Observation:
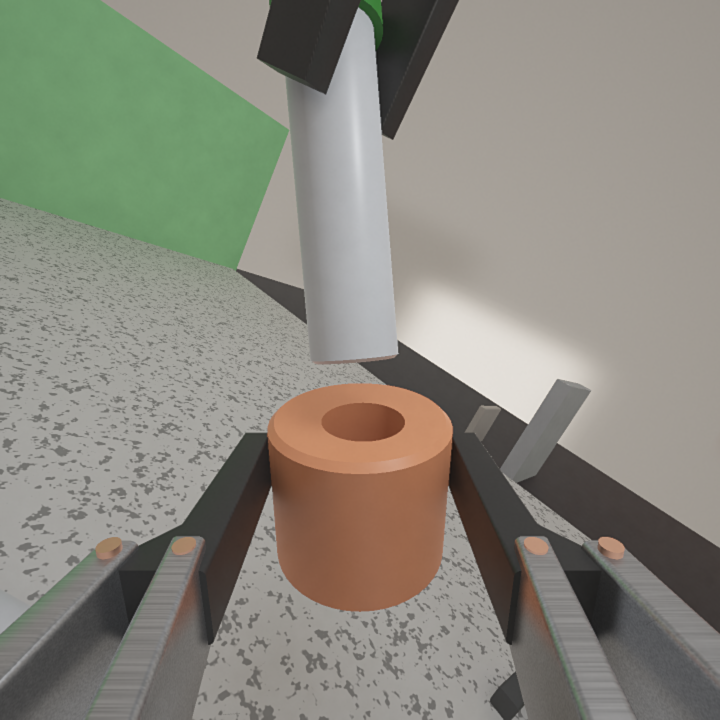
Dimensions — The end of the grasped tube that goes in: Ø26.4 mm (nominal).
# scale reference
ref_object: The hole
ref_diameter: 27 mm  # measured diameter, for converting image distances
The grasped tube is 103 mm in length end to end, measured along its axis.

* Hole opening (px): [363, 420]
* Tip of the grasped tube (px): [354, 360]
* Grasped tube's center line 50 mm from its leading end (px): [340, 190]
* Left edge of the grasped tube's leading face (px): [315, 363]
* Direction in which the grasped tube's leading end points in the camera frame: [0.08, 0.99, 0.06]

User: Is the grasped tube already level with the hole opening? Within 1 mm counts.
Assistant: No
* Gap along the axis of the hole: 21.4 mm
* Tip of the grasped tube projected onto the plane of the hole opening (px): [354, 424]
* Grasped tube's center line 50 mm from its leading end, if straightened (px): [353, 178]

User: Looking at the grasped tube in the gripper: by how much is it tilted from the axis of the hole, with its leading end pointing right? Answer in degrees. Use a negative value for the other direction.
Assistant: +5

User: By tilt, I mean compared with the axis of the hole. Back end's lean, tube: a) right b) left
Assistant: b

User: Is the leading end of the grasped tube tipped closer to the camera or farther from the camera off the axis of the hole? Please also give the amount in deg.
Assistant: Closer, 15°

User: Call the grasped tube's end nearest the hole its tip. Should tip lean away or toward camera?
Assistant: away

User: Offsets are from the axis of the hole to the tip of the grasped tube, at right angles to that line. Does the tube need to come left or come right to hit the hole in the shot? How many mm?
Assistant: Right, 2.6 mm

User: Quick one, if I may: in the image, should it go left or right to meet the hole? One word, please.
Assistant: right

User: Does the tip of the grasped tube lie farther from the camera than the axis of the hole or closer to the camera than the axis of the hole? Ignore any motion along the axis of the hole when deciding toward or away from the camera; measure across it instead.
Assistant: Closer

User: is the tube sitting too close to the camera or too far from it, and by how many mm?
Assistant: too close to the camera, 2.6 mm
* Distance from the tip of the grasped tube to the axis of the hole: 3.7 mm
